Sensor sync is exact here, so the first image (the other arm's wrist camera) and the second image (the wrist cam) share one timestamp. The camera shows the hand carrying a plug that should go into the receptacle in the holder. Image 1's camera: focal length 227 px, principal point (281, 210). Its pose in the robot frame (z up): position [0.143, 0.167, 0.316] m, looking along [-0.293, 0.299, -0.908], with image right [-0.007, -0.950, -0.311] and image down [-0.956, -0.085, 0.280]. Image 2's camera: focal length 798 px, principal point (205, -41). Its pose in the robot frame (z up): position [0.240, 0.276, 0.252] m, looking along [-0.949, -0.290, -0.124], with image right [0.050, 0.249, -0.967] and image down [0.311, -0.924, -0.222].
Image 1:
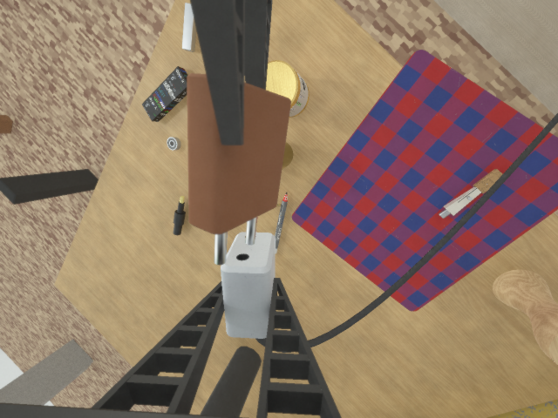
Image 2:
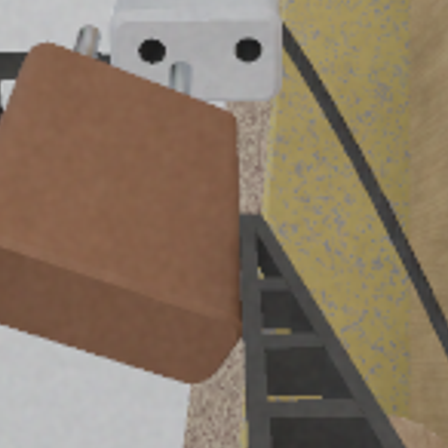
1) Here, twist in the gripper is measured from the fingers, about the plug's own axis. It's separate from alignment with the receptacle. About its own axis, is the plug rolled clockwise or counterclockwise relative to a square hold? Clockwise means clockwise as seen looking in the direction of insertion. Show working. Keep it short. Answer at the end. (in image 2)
Across its tip, its midline runs from (79, 29) to (190, 72)
Square in the fingers, that would run from (76, 52) to (196, 50)
So it's rolled about 26° clockwise
Final answer: clockwise
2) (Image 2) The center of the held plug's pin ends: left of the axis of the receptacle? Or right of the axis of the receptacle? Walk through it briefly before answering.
Tip at (136, 51), receptacle at (200, 50)
Gap along the axis ≈ 4.0 mm
Pushed straight in, it lands at (138, 42)
Its miss has a component of 62.6 px left
Scale that way ≈ 5.06 px/mm
Offset = 62.6 / 5.06 = 12.4 mm
Final answer: left
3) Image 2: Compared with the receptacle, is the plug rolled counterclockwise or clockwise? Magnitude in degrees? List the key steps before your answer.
Across its tip, its midline runs from (79, 29) to (190, 72)
Matched to the receptacle, that would run from (76, 52) to (196, 50)
So it's rolled about 26° clockwise
Final answer: clockwise, 26°
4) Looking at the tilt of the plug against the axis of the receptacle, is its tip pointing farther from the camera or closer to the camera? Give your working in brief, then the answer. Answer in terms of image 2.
If it were straight, the plug would be seen about 27° from end-on
It's seen about 34° from end-on
Its tail end leans 34 - 27 = 7° farther from the camera, so its tip points closer to the camera
Final answer: closer
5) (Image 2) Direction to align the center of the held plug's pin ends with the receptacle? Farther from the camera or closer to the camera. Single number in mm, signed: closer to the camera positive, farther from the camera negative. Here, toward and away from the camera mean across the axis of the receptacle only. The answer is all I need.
-0.1
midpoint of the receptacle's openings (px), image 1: (246, 245)
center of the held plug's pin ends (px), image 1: (236, 252)
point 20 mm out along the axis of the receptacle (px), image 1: (245, 205)
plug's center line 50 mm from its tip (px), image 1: (245, 123)
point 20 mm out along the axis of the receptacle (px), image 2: (197, 101)
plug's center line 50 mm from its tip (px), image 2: (101, 252)
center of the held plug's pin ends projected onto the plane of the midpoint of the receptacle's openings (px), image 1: (236, 260)
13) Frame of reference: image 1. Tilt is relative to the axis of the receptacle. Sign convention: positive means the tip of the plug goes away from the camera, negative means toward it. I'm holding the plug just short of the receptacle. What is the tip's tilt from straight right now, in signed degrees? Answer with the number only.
2
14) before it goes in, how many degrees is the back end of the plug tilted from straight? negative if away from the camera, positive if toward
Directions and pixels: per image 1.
+2°
